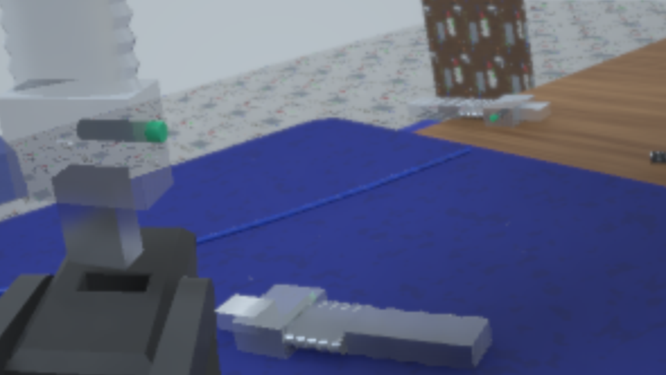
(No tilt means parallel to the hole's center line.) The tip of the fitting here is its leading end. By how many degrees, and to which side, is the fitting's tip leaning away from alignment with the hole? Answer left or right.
5.1 degrees, right
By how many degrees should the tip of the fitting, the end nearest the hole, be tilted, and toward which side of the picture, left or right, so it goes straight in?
5.1° to the left
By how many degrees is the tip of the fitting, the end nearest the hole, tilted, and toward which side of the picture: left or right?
5.1° to the right
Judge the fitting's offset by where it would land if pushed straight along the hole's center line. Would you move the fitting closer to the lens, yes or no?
No
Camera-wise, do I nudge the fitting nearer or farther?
farther
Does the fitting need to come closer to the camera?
No.
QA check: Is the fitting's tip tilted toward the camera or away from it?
The tip is tilted 2.0° away from the camera.
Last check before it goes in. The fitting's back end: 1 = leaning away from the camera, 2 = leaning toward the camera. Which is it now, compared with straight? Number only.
2
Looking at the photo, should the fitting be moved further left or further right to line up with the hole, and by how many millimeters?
Further right, 0.9 mm
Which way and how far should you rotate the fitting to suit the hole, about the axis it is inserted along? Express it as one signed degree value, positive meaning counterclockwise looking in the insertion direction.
+18.2°
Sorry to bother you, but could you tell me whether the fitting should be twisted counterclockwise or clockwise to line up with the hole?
Counterclockwise
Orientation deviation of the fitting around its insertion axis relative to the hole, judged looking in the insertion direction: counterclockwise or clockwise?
clockwise
